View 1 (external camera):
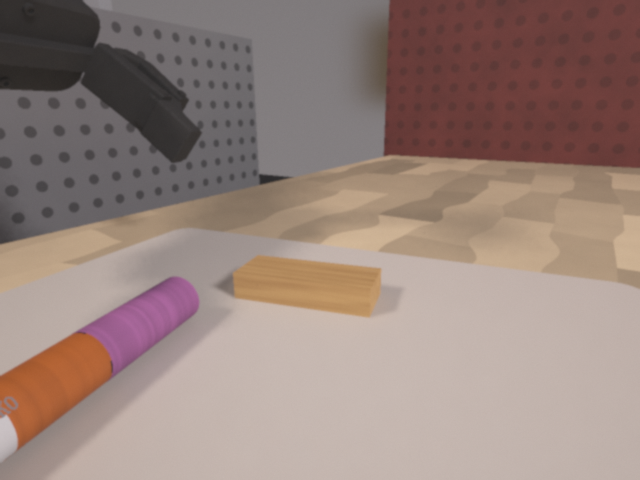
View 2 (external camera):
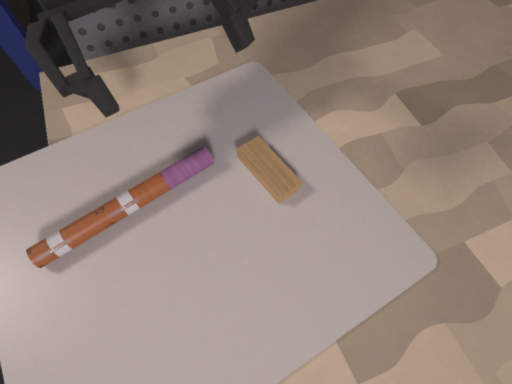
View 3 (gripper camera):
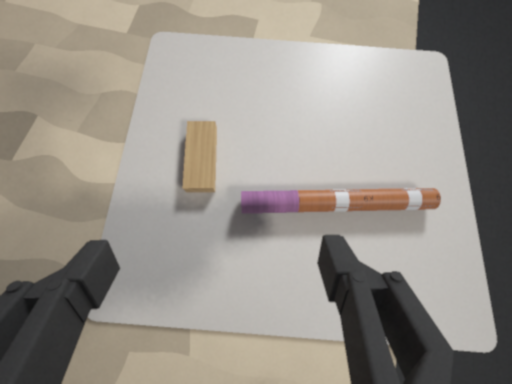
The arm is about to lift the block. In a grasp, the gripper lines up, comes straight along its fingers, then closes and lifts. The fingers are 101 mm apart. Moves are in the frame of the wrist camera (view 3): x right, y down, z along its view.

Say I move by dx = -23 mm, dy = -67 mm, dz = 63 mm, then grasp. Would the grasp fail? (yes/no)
no

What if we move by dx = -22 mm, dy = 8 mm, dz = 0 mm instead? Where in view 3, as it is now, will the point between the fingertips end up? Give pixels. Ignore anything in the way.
(173, 268)

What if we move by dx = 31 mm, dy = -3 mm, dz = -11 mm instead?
(283, 251)
